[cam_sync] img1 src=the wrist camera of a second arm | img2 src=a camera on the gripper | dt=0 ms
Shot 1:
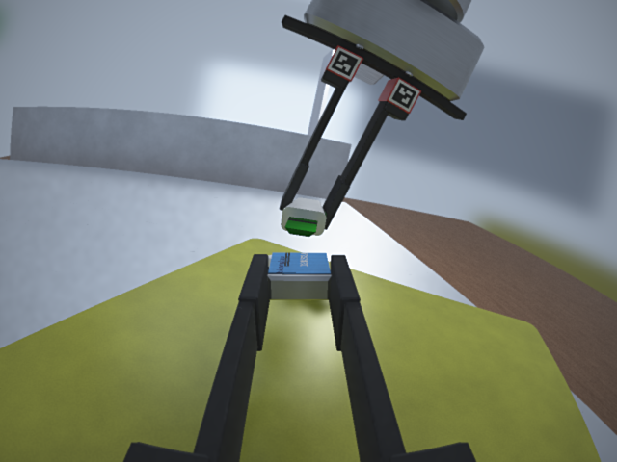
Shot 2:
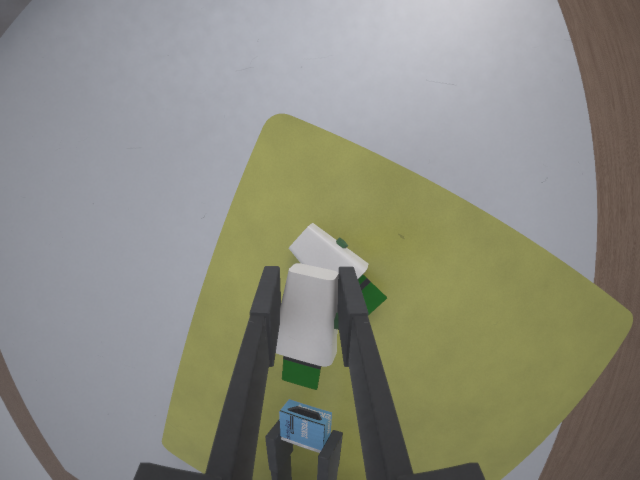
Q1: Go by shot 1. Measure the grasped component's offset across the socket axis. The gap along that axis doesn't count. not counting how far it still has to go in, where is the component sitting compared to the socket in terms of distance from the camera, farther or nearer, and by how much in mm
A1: nearer, 6.6 mm
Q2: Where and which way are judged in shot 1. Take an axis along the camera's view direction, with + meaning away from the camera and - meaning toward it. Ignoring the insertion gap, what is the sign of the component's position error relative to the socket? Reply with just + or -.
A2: -
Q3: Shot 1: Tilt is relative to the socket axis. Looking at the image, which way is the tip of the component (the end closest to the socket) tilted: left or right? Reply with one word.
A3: left
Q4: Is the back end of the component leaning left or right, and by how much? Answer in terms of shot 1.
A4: Right, 6°
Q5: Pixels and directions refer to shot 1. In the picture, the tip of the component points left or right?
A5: left
